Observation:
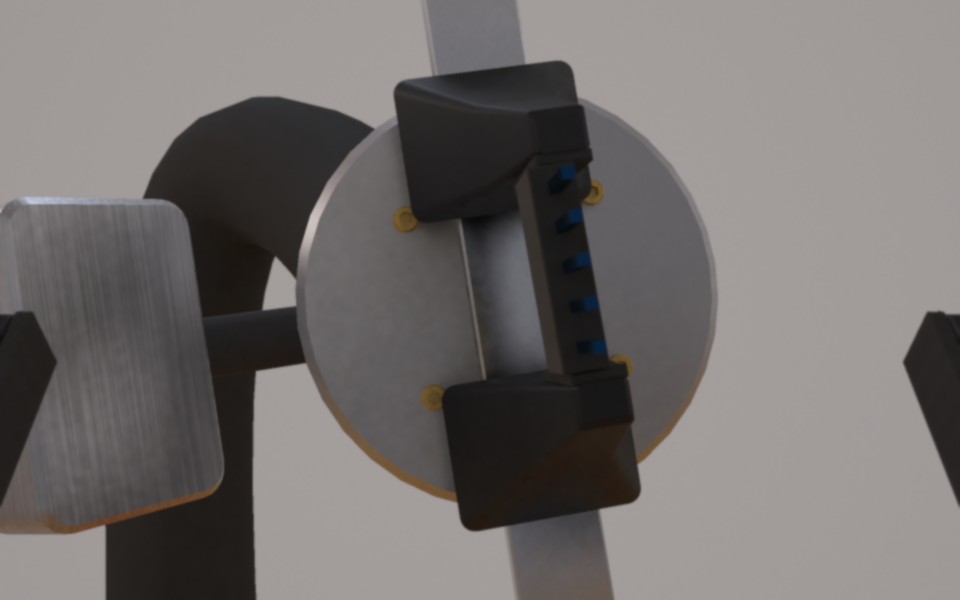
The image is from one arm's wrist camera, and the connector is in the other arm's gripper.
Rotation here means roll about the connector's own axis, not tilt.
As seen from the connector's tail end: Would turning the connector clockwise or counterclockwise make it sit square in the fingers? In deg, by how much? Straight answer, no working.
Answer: Counterclockwise, 1°
